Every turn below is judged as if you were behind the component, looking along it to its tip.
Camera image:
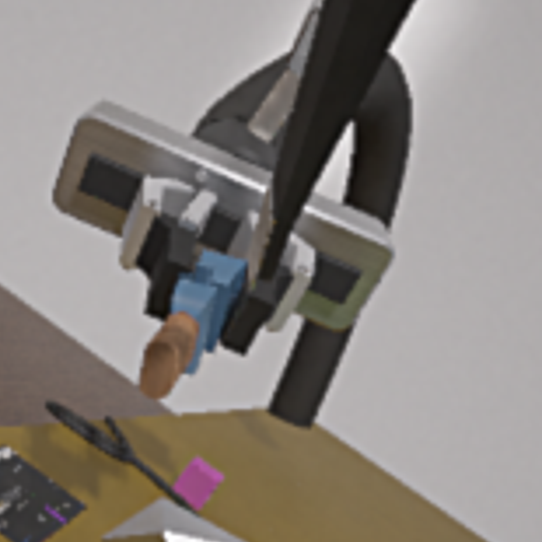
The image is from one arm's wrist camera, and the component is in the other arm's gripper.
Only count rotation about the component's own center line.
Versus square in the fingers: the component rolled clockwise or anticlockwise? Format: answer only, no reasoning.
clockwise

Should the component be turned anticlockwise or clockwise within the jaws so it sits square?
anticlockwise
